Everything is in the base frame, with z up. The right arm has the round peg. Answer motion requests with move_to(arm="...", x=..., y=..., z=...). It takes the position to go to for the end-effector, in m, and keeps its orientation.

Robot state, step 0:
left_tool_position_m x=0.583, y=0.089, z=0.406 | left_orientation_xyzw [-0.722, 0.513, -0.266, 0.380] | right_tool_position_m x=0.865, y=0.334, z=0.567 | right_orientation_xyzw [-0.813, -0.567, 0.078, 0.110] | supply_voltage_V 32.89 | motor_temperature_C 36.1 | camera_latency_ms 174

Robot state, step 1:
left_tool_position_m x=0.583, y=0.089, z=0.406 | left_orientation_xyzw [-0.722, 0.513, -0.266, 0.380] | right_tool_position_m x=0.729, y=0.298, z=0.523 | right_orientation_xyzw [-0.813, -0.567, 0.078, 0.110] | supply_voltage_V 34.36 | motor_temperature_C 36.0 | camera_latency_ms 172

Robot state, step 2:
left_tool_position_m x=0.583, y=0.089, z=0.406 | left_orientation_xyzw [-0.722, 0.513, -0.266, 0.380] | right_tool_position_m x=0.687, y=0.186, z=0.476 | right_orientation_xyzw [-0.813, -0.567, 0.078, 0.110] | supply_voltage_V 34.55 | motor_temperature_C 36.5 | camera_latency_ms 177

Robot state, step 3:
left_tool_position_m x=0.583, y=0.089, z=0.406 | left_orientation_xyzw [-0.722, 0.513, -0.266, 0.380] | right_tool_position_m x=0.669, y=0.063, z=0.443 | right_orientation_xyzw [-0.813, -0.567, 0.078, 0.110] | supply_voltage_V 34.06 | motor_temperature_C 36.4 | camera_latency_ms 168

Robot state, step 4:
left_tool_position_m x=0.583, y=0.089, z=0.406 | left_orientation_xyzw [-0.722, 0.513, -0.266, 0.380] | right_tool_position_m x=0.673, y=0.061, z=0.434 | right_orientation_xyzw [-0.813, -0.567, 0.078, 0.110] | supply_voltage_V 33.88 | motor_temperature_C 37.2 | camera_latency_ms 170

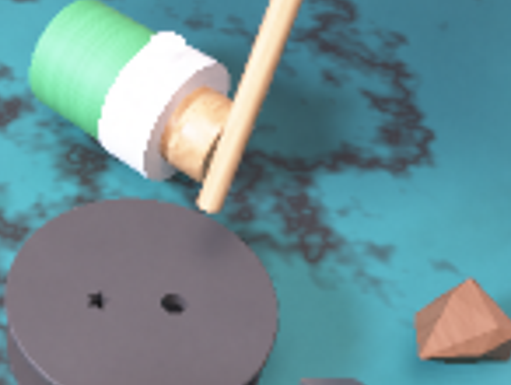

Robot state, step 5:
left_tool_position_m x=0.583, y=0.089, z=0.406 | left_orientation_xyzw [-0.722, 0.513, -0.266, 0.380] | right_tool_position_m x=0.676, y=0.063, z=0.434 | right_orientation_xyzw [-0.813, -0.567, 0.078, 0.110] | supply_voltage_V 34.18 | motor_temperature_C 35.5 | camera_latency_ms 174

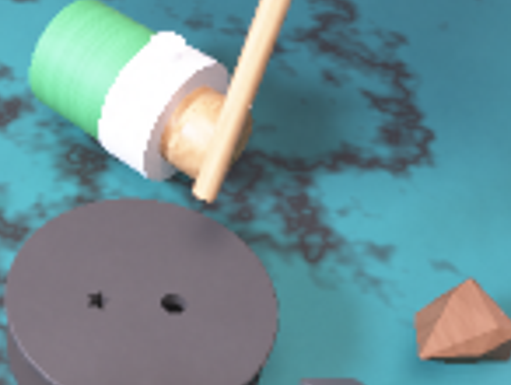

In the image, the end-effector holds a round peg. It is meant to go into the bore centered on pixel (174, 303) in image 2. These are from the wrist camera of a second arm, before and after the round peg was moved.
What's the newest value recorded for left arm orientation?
[-0.722, 0.513, -0.266, 0.380]
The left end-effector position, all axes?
x=0.583, y=0.089, z=0.406
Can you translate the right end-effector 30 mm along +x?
move_to(arm="right", x=0.706, y=0.063, z=0.434)
